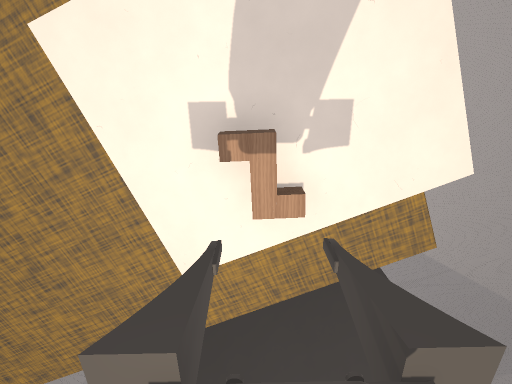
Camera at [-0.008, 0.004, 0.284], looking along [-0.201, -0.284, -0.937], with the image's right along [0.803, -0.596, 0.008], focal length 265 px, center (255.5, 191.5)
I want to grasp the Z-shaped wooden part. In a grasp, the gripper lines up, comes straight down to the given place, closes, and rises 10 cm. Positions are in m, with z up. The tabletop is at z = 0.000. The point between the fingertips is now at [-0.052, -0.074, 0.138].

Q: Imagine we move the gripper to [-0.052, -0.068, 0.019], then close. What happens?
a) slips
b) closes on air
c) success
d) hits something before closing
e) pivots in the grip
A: c

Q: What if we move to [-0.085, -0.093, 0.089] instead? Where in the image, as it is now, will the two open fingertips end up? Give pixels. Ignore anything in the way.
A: [212, 249] and [287, 247]

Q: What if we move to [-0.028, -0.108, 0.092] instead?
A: [276, 227] and [355, 226]

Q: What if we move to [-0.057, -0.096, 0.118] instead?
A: [237, 254] and [325, 253]

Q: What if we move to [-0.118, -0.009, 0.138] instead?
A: [71, 227] and [175, 225]
